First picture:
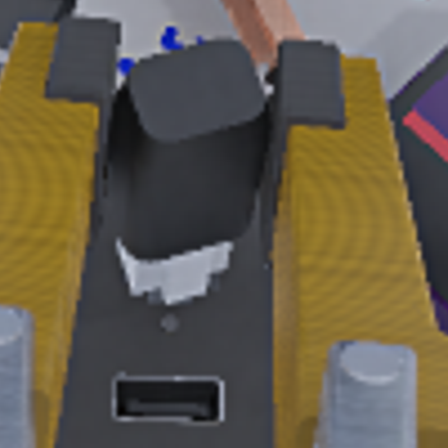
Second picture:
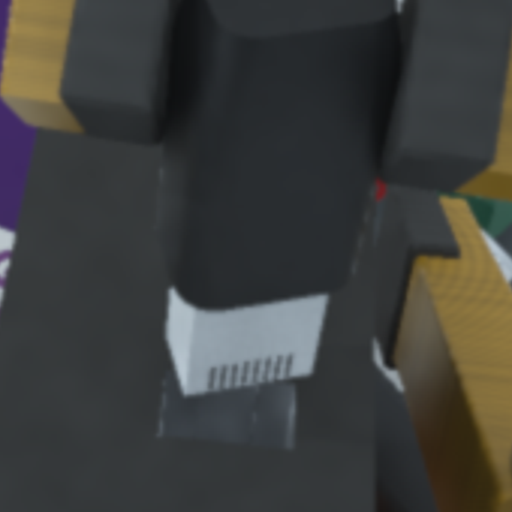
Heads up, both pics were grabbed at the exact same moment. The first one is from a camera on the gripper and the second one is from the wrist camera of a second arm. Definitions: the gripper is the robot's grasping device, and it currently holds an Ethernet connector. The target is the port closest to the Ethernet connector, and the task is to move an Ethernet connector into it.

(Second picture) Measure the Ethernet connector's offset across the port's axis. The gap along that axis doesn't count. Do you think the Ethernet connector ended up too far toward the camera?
No

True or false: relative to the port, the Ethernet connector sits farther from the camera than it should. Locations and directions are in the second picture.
True
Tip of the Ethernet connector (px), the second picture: (237, 356)
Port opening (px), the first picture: (171, 259)
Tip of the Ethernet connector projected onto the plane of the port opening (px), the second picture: (233, 390)
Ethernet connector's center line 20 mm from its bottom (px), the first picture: (181, 189)

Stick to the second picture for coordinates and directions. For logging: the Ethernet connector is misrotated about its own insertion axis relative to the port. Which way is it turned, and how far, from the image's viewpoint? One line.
counterclockwise 19 degrees

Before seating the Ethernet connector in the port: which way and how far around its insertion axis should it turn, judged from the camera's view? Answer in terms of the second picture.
clockwise 19°

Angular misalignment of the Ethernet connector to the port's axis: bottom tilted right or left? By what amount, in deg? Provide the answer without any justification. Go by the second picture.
1° left
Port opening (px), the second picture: (228, 409)
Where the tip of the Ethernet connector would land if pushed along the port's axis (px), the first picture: (168, 274)
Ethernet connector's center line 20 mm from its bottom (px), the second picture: (260, 212)
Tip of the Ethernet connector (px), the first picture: (171, 258)
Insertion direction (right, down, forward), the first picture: [-0.10, 0.47, 0.88]
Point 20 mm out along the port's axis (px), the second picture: (245, 272)
